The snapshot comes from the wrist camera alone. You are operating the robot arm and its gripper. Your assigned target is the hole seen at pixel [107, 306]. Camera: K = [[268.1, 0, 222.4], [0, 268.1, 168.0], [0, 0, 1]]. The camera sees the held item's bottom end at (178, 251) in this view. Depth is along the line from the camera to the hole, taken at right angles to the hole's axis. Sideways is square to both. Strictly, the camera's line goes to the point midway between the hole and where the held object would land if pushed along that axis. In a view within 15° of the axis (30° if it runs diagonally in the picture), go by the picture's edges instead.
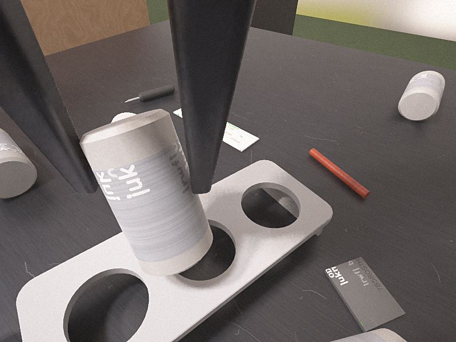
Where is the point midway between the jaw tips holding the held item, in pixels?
(144, 188)
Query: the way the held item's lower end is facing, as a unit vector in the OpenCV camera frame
[0.28, 0.90, 0.34]
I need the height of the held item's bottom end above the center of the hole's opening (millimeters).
16 mm
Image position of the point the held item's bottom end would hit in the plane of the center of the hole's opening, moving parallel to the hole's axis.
(181, 269)
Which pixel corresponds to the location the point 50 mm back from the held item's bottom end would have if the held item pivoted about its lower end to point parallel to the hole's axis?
(160, 161)
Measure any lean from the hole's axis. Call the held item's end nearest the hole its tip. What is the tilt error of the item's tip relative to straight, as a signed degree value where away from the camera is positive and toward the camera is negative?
-27°
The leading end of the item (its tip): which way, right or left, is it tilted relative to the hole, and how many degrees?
Right, 3°
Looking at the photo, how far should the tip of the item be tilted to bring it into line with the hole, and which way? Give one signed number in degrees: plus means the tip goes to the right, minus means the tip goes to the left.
-3°
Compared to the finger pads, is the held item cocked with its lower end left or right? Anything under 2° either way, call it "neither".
right
